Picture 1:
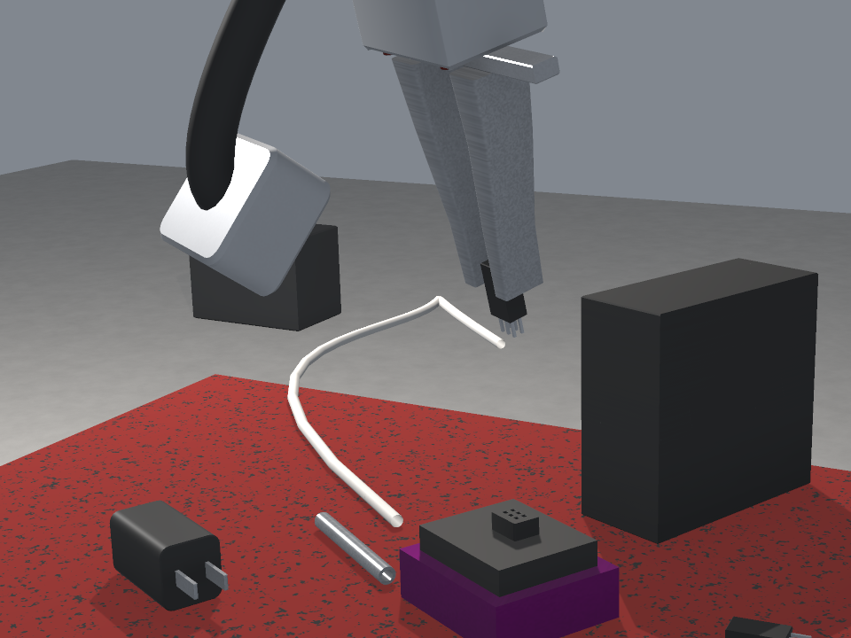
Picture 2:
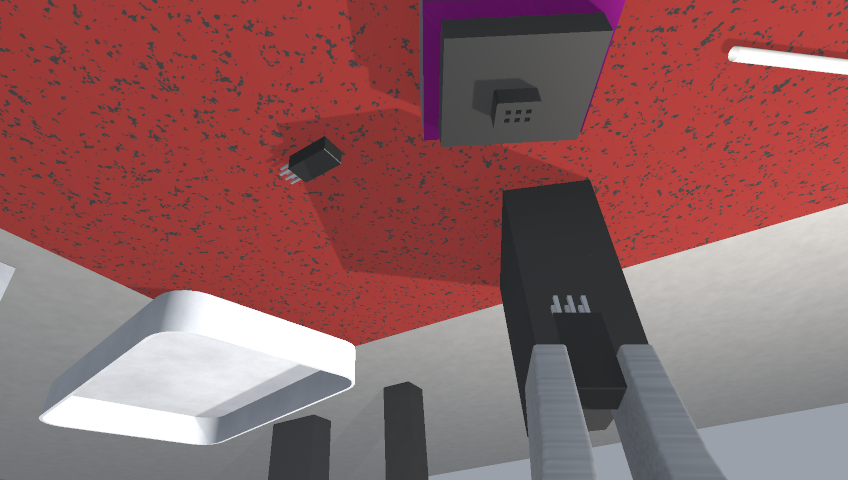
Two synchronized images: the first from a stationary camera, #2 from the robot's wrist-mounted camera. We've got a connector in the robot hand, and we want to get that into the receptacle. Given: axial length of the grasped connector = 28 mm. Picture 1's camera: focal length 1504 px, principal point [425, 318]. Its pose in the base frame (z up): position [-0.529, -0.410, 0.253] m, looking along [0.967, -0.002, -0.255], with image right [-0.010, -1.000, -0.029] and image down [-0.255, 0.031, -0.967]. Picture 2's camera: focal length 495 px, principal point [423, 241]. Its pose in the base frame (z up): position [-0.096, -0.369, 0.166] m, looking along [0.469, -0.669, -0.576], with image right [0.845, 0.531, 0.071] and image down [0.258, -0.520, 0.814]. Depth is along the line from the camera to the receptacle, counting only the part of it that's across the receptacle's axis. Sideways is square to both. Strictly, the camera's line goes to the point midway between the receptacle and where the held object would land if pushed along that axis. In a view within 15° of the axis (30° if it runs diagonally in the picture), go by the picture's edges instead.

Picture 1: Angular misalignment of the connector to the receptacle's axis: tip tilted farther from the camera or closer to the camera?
Farther
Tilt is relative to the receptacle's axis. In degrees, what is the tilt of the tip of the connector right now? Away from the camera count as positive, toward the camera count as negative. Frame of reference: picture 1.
+12.9°
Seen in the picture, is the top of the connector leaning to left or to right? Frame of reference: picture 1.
left
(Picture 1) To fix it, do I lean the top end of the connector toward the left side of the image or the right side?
Right side
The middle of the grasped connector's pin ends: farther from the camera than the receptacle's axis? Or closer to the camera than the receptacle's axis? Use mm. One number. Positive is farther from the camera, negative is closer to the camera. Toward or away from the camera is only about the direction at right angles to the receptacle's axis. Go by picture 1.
+0.1
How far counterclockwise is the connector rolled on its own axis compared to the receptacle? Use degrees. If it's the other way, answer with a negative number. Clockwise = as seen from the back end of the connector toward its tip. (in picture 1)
0.0
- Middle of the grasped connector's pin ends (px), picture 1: [512, 331]
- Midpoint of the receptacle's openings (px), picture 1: [515, 514]
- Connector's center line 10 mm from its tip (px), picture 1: [507, 307]
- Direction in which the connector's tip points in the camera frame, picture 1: [0.20, 0.87, 0.45]
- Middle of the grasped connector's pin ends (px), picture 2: [567, 301]
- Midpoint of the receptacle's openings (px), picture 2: [517, 116]
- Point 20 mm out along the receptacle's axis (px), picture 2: [528, 158]
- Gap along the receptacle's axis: 71.0 mm
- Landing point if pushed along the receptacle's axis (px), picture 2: [517, 116]
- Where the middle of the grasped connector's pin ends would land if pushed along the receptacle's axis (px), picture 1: [515, 513]
